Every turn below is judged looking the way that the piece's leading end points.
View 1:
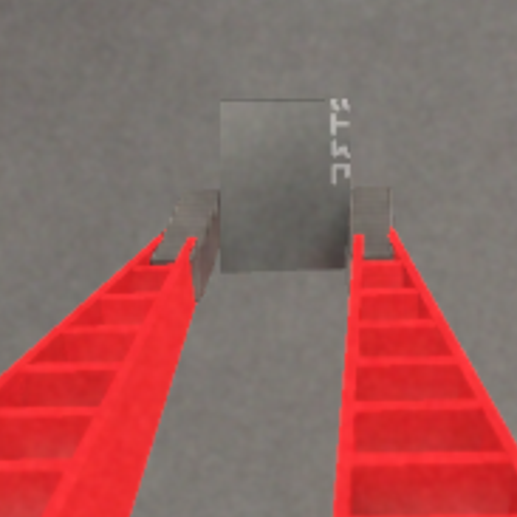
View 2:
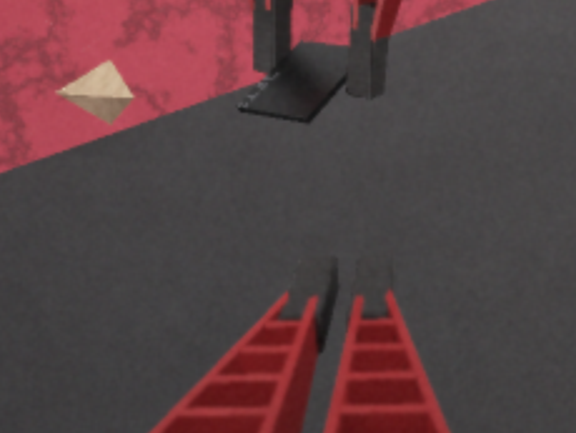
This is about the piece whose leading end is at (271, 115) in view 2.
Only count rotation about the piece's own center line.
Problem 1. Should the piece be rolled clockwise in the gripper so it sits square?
No
